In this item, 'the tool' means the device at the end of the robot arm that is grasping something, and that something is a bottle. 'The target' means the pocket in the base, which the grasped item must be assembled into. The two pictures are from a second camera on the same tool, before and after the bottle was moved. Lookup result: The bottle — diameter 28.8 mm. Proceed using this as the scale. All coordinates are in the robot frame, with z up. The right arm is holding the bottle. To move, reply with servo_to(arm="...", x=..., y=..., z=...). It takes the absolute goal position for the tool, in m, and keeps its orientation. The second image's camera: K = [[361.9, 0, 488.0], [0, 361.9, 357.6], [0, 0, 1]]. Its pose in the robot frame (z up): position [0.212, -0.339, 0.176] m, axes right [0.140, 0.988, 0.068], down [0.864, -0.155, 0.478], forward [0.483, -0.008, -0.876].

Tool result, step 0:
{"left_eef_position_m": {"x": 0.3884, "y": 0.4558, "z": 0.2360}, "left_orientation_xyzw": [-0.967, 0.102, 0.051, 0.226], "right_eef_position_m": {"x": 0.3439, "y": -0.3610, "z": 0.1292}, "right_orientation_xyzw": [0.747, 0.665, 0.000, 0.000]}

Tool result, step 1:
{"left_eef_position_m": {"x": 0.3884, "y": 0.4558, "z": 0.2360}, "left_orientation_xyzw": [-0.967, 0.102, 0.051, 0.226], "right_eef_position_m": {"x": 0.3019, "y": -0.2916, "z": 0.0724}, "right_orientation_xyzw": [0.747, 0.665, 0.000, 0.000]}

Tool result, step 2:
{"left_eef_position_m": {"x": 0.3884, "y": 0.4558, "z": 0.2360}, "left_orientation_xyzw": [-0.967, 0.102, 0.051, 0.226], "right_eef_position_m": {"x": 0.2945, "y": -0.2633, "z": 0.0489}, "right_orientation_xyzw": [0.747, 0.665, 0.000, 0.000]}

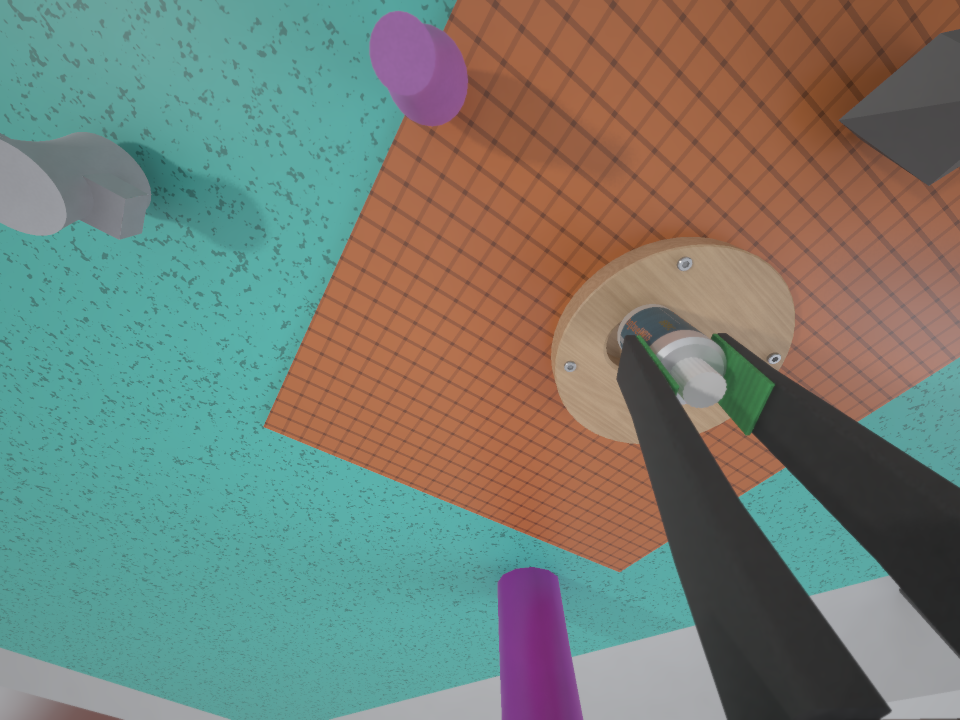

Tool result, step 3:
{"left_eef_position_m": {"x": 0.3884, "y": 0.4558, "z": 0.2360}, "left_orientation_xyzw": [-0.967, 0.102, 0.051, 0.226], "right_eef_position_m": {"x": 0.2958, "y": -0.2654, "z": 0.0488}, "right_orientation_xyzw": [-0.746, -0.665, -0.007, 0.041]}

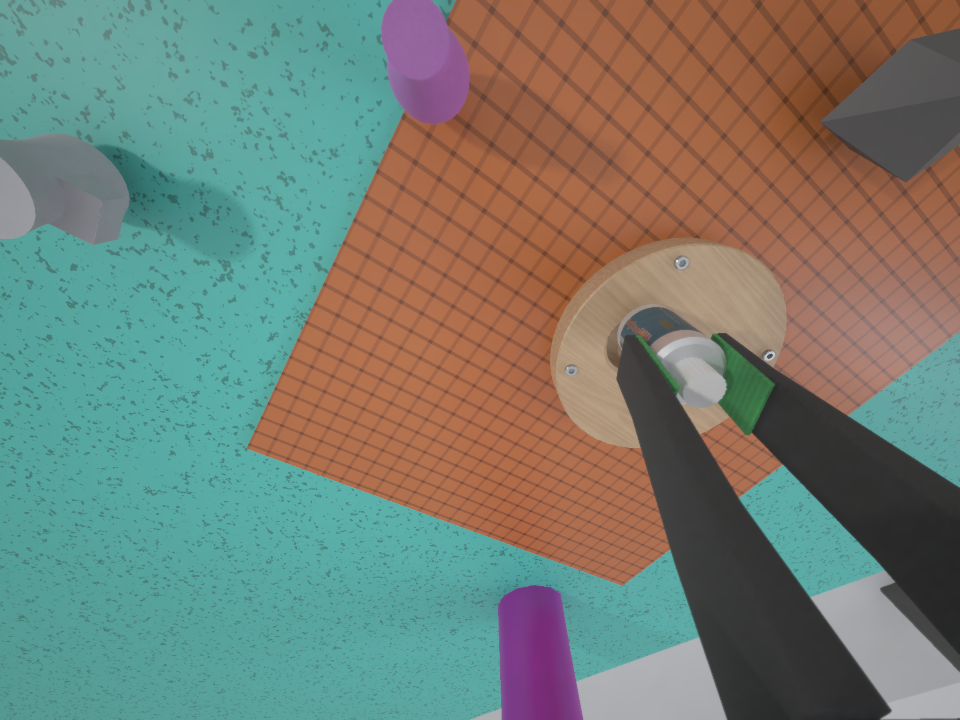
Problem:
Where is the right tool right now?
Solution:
{"x": 0.2958, "y": -0.2654, "z": 0.0488}
